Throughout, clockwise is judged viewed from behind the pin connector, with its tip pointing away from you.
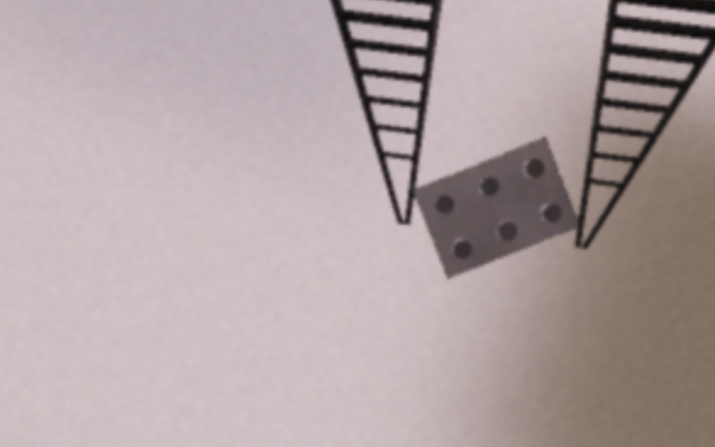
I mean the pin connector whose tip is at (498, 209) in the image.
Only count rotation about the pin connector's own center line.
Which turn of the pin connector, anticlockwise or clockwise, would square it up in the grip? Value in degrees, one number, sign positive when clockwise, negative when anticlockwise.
-29
